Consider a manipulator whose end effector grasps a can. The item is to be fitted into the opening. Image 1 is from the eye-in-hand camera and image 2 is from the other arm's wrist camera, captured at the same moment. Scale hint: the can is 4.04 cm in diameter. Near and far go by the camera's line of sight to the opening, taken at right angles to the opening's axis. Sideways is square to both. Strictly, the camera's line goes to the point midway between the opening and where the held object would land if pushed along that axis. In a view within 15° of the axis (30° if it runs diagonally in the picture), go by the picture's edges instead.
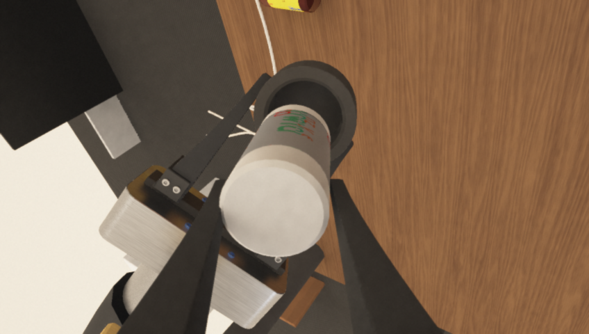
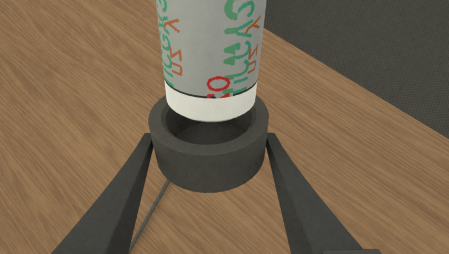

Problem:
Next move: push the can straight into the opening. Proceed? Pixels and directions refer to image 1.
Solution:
Not yet. Tilt the can's back end 3° left, pivoting on its leading end. Move the can 8 mm to the near side. Then push it straight in.
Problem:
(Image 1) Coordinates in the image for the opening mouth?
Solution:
[304, 119]
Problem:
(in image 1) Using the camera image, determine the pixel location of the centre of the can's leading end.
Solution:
[294, 139]
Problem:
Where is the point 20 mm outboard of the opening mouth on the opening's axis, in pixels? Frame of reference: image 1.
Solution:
[299, 130]
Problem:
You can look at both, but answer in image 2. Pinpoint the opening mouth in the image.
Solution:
[208, 112]
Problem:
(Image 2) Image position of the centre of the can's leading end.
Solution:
[211, 98]
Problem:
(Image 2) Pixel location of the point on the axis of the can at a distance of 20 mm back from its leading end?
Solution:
[211, 58]
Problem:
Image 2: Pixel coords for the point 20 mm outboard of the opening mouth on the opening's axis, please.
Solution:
[207, 78]
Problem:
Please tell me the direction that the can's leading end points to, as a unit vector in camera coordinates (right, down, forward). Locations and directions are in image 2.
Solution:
[-0.03, 0.80, 0.60]
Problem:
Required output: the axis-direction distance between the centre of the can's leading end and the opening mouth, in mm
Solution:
14
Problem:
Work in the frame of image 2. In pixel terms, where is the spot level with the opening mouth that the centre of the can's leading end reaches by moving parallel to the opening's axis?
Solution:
[212, 122]
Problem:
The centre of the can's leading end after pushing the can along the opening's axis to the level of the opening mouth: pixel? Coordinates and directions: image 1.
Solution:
[297, 131]
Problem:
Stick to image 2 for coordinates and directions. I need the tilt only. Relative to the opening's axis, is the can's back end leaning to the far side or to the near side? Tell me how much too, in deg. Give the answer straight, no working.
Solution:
2° to the far side
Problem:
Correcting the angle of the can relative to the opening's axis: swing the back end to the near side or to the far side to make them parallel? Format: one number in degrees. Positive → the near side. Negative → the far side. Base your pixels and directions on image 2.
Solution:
2
